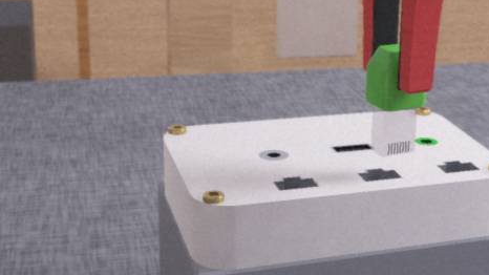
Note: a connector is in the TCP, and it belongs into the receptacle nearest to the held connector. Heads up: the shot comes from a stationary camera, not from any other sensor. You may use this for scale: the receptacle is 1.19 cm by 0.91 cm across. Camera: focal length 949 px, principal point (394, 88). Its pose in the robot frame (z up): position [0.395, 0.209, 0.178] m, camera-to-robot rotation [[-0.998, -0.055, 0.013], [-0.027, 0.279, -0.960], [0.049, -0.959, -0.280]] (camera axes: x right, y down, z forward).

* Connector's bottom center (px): (392, 151)
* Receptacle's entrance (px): (380, 175)
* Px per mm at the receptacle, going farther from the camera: 1.2
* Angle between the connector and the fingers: 1 deg
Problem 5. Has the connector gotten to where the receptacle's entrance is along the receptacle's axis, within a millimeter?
No
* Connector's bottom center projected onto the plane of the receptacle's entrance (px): (391, 177)
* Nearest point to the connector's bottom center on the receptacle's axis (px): (381, 149)
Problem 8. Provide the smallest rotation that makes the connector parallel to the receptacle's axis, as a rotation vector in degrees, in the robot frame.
[-1, 0, 0]
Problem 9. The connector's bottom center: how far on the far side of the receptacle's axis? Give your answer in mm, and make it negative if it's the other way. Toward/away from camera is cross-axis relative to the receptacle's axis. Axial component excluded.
-1.0
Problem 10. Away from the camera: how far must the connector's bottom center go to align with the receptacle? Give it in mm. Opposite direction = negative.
1.0
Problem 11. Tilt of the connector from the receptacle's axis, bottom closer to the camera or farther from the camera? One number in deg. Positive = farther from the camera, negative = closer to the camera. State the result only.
-1
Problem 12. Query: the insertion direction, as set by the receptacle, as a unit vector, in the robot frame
[0.00, 0.00, -1.00]
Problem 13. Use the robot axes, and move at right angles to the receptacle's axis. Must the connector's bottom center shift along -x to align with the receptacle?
No
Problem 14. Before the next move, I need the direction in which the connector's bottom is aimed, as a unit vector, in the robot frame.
[0.00, 0.01, -1.00]
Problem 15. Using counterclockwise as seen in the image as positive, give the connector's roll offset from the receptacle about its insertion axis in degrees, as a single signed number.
9
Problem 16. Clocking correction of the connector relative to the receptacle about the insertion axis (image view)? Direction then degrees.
CW 9 deg
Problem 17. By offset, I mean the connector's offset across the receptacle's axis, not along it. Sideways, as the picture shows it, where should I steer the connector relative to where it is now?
Further left
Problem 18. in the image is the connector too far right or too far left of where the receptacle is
too far right
